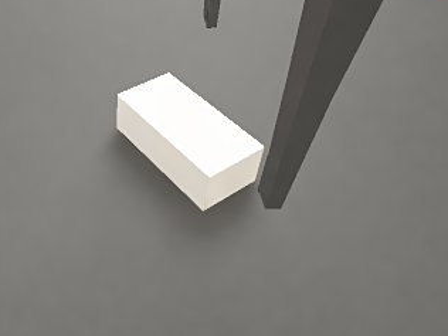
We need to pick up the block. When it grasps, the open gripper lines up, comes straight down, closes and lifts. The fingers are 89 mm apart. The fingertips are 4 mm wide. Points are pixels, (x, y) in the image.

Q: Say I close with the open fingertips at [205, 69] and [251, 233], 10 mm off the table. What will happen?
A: It slips out as the fingers close.
